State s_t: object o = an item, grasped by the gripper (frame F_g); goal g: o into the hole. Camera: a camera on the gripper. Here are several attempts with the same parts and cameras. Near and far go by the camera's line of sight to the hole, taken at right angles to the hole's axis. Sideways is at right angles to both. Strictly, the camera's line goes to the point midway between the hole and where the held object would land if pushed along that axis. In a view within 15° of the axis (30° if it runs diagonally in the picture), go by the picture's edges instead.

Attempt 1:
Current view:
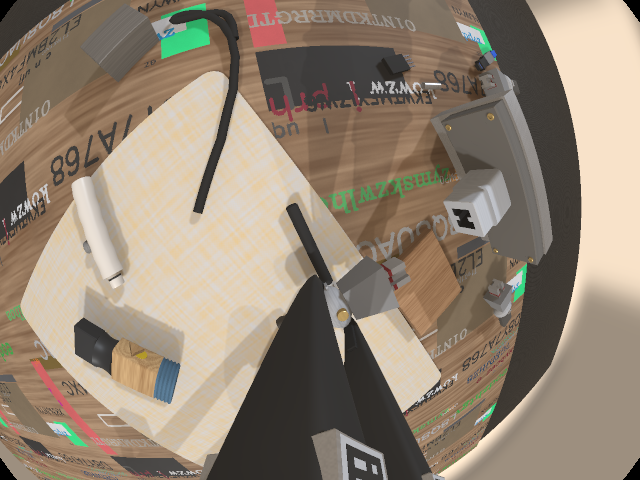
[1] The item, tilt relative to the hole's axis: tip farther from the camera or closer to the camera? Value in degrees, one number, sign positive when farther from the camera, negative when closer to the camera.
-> 0

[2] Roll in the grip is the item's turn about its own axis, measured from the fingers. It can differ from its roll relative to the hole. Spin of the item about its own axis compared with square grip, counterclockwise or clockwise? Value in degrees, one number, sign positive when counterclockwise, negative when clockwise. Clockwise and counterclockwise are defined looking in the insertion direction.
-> 1

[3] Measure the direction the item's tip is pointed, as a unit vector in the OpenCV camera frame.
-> [0.88, -0.47, 0.05]

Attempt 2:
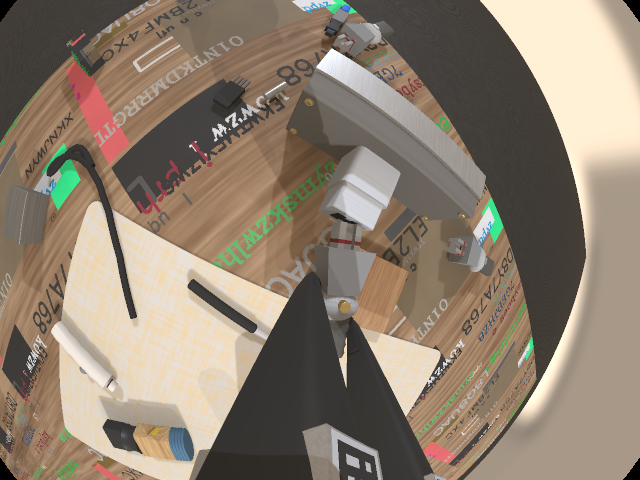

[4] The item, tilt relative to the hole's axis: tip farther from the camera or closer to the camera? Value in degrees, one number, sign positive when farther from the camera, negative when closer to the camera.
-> -7

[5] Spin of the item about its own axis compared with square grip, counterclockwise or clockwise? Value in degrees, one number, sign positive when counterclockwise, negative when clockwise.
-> 1

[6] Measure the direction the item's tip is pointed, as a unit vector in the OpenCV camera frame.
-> [0.14, -0.99, 0.01]
